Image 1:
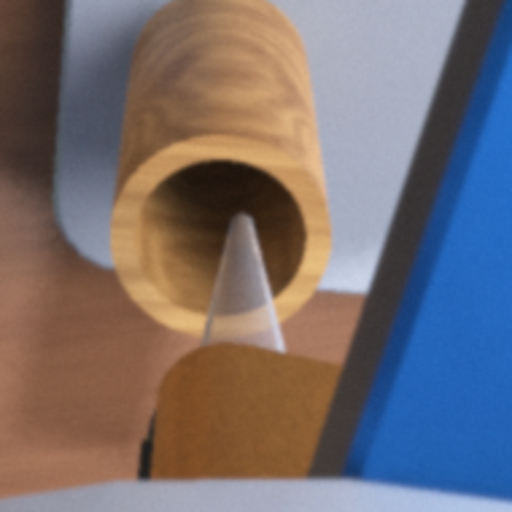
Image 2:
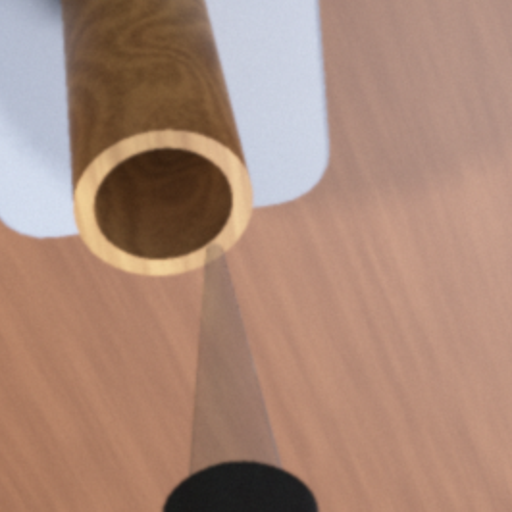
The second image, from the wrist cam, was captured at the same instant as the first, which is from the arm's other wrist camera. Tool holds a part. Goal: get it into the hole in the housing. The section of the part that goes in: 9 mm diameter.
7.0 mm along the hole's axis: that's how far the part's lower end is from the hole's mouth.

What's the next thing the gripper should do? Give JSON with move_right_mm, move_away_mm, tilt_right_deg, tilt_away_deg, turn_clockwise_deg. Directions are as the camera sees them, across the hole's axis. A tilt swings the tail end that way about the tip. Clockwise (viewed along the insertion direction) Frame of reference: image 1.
{"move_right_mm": -1.9, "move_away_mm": 4.5, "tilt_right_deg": 1, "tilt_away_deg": -4, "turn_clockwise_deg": 0}
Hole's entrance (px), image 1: (220, 239)
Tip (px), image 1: (241, 223)
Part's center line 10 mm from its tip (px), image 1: (241, 279)
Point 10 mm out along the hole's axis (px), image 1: (221, 286)
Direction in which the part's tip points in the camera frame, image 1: [0.00, -0.49, 0.87]
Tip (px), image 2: (214, 249)
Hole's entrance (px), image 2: (163, 205)
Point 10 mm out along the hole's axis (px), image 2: (172, 265)
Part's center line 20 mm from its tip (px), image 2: (228, 392)
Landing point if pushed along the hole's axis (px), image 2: (206, 208)
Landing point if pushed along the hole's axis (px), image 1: (240, 193)
